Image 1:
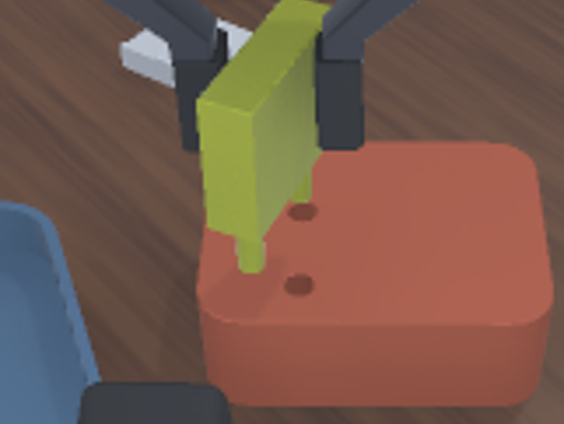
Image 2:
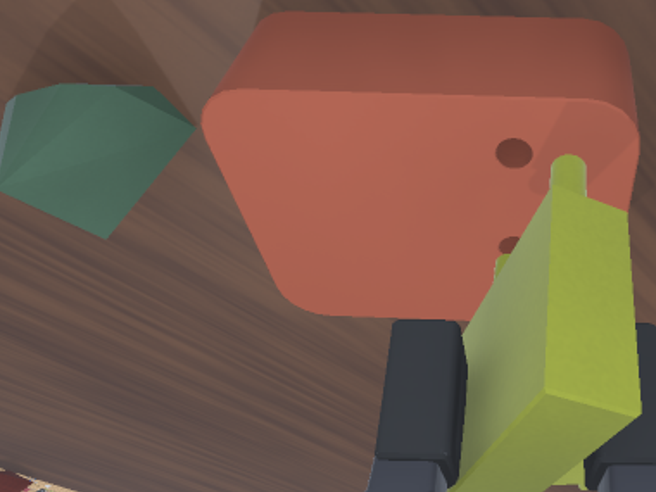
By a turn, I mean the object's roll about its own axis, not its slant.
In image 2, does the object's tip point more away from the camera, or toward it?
Away

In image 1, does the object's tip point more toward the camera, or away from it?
Away

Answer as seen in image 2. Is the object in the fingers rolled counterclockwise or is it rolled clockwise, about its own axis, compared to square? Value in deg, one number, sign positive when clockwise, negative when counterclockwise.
23
